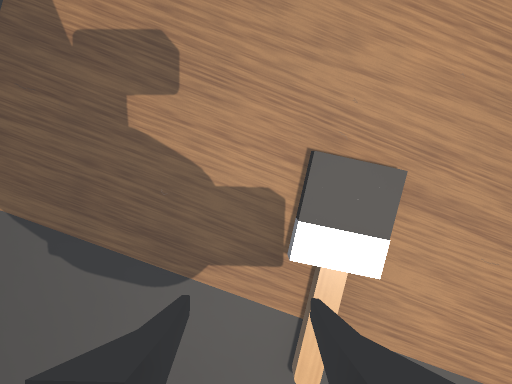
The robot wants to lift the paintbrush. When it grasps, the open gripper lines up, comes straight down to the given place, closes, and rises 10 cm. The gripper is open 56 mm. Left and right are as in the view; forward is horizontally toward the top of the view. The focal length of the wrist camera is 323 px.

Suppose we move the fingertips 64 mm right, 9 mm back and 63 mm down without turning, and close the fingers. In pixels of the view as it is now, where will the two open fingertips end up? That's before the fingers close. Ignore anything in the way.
[305, 274] and [390, 277]

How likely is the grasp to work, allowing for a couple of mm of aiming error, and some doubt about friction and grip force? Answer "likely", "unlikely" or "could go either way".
likely

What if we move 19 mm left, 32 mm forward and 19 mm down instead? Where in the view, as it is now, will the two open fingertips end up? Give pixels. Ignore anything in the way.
[159, 227] and [268, 230]

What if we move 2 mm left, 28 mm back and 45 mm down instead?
[202, 314] and [294, 316]
